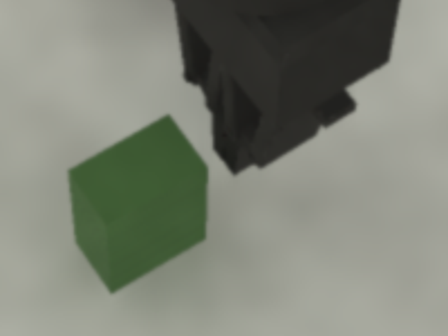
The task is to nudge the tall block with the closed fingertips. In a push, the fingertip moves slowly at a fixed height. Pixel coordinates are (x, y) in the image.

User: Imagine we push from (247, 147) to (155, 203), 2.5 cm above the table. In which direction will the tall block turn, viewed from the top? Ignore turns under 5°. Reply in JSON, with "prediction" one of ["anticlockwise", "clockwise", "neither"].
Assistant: {"prediction": "neither"}
